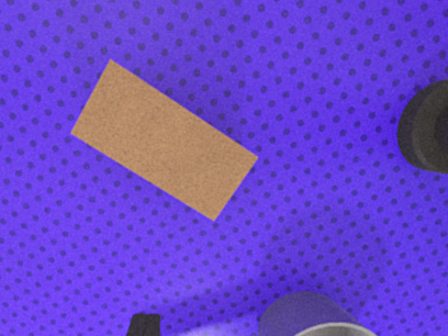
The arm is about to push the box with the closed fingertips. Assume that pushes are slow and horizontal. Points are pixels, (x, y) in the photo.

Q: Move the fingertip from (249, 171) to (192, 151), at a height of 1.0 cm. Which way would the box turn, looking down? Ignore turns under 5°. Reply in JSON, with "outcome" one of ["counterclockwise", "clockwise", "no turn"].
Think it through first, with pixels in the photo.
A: In the photo, it goes mostly left.
The center of mass is at (166, 143).
The push's line passes through the center of mass.
Pushing left, through the center of mass, slides it with almost no turn.
Answer: {"outcome": "no turn"}
